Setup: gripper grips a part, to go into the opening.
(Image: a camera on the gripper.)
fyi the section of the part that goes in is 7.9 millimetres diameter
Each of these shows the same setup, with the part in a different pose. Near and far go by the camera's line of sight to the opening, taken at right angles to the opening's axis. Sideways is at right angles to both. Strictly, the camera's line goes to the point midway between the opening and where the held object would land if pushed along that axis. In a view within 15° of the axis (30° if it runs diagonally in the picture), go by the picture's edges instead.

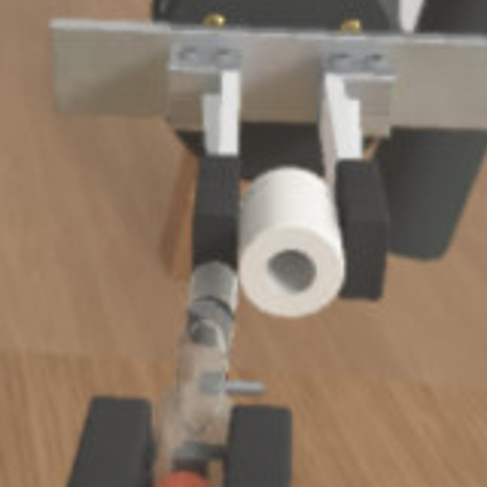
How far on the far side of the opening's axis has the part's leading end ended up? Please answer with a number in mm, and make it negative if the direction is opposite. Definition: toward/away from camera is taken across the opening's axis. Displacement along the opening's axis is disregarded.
-0.8
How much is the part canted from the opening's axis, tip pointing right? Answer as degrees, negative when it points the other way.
2

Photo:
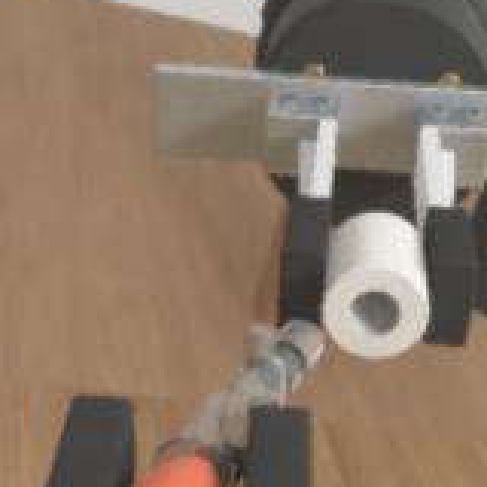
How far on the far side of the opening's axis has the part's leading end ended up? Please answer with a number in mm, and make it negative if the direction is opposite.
2.8
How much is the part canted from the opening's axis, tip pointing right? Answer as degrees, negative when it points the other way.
12

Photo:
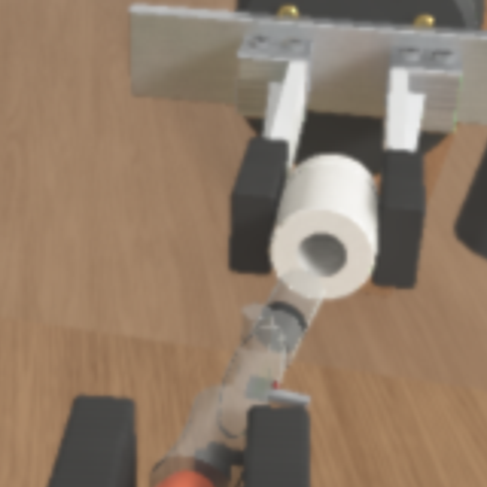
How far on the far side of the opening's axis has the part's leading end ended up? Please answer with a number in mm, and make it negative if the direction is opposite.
0.7
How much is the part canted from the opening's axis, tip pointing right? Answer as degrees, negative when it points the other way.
10

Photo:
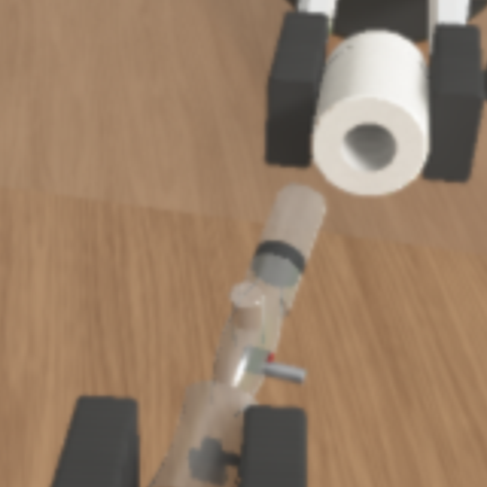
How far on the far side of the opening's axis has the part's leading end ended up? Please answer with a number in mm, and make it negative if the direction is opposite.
4.7
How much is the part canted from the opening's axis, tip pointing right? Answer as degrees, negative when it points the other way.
9

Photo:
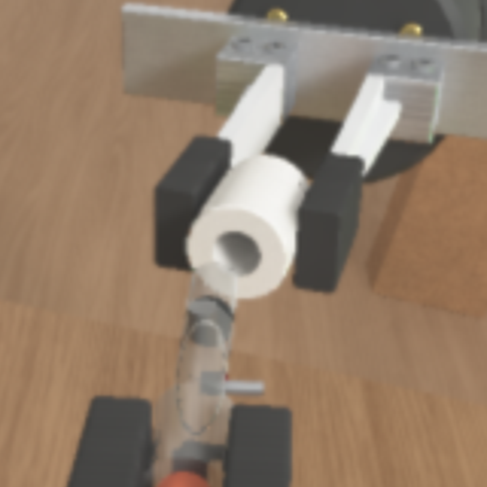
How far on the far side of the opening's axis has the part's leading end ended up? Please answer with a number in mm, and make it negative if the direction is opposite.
1.0
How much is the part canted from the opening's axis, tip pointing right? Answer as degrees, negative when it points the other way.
-11

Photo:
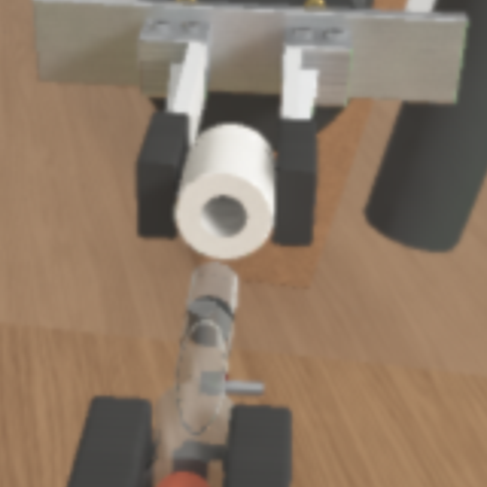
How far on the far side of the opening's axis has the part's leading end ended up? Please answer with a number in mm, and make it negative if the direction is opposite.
0.0
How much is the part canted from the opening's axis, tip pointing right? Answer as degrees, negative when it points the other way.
0

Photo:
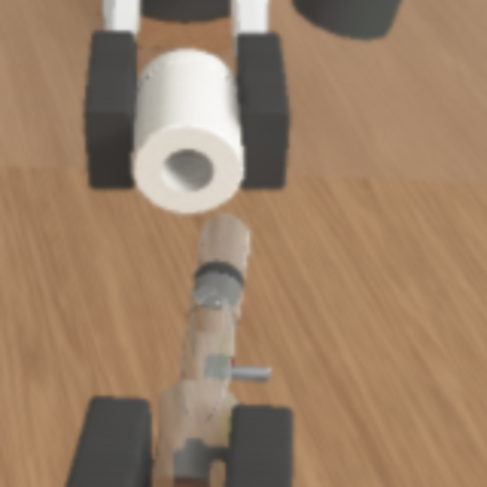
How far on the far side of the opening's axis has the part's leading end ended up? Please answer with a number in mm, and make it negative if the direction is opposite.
4.2
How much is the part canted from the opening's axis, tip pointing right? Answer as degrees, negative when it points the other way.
7

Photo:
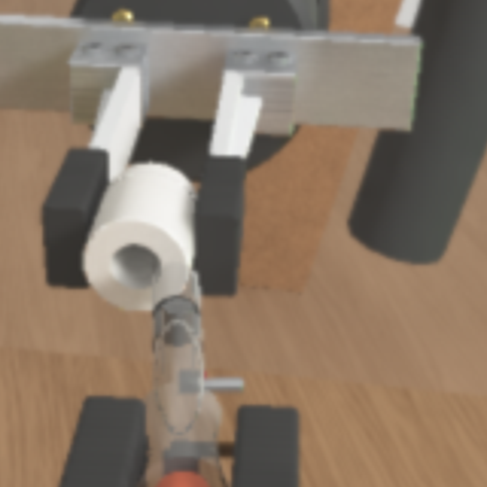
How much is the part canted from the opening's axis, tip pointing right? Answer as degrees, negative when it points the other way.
-7
